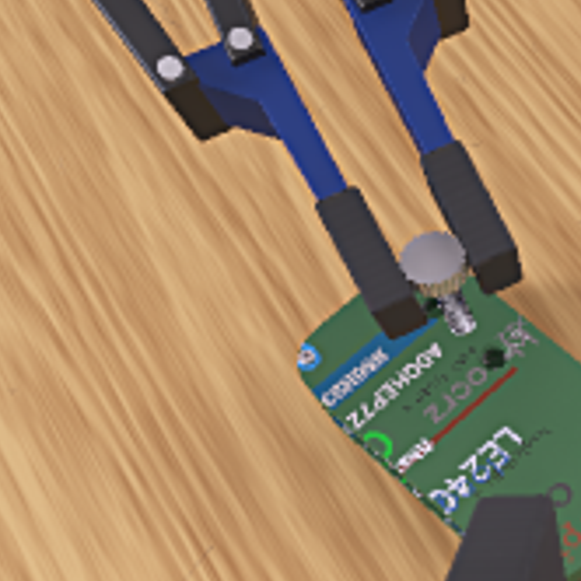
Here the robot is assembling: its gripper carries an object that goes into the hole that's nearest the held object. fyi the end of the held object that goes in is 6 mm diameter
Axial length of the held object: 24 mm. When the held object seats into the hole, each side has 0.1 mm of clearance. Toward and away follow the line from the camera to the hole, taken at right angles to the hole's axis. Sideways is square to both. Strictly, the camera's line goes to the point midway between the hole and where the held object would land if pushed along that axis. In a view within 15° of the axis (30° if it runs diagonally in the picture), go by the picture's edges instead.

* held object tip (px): (462, 324)
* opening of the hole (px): (493, 356)
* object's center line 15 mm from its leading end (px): (443, 283)
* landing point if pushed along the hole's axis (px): (484, 370)
